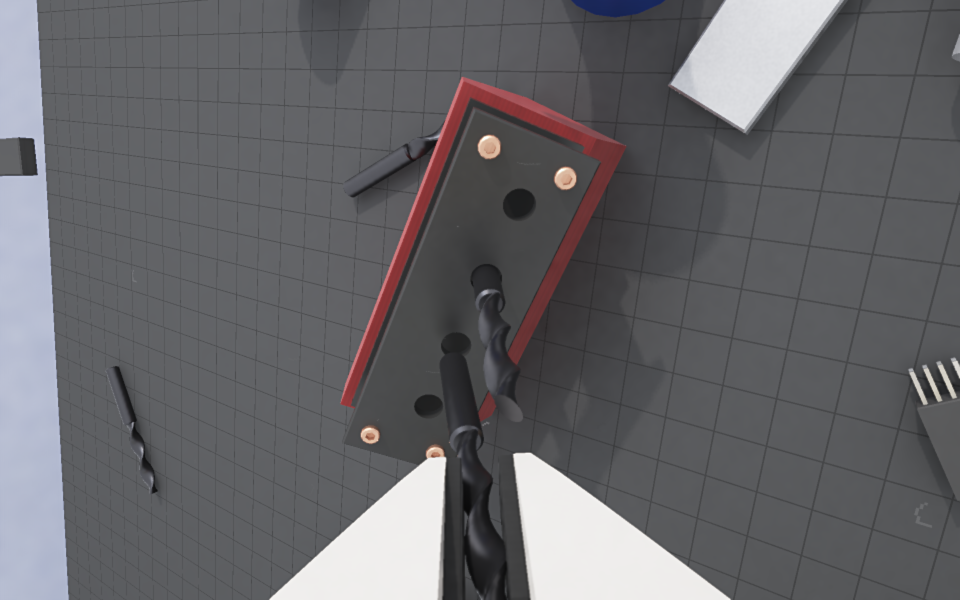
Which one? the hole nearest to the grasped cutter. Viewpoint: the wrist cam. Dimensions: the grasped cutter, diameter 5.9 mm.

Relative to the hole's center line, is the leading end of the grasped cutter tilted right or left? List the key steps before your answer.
Leading end at [452, 363]
50 mm back along its center line: [483, 533]
If it were straight, that would be at [459, 549]
The difference has a component of 24.9 px right
At about 7.27 px/mm, that's 24.9 / 7.27 = 3.4 mm
Its tail end leans asin(3.4 / 50) = 4° that way, so its leading end points left
So: Left
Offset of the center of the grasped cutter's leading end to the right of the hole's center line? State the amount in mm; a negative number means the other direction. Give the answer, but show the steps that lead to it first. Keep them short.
Leading end at [452, 363], hole at [456, 345]
Gap along the axis ≈ 7.9 mm
Pushed straight in, it lands at [452, 345]
Its miss has a component of 3.8 px left
Scale that way ≈ 4.46 px/mm
Offset = 3.8 / 4.46 = 0.9 mm
So: -0.9
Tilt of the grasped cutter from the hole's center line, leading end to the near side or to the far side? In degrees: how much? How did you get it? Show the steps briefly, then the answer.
Leading end at [452, 363]
50 mm back along its center line: [483, 533]
If it were straight, that would be at [459, 549]
The difference has a component of 13.4 px to the near side
At about 5.38 px/mm, that's 13.4 / 5.38 = 2.5 mm
Its tail end leans asin(2.5 / 50) = 3° that way, so its leading end points to the far side
So: Far side, 3°
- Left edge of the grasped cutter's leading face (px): [441, 364]
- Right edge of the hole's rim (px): [471, 345]
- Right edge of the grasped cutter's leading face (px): [463, 362]
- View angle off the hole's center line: 29°
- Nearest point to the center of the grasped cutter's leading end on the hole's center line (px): [456, 363]
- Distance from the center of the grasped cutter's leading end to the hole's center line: 0.9 mm
